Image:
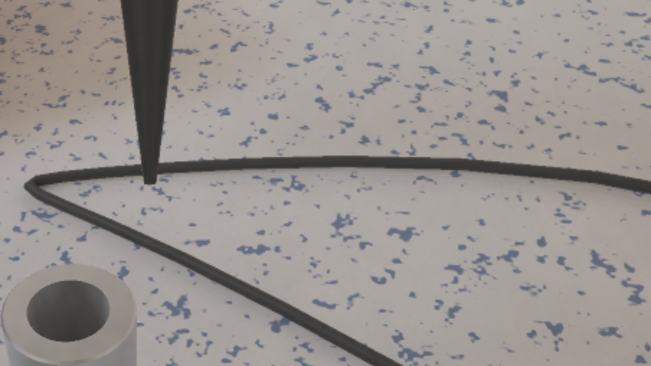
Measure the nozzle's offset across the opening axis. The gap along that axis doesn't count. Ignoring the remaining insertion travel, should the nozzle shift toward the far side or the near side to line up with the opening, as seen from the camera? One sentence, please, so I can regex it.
It should shift toward the near side.

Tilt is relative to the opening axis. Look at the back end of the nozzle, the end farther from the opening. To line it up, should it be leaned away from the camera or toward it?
Toward it

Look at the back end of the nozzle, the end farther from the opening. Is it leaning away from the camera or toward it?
Away

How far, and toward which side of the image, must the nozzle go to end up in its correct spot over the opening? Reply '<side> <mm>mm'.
left 13.0mm

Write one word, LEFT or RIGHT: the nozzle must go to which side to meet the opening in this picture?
LEFT
